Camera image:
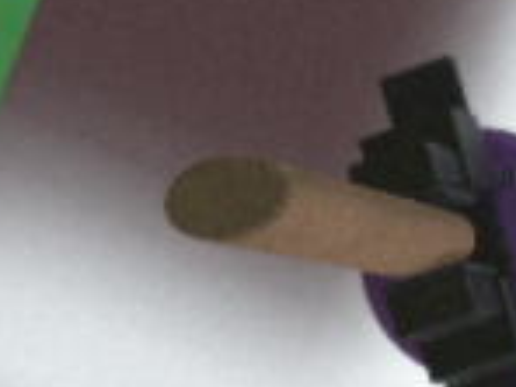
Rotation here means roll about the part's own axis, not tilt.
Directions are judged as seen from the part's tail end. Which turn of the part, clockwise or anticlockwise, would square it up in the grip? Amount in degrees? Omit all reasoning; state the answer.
clockwise, 8°

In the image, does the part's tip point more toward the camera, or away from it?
toward
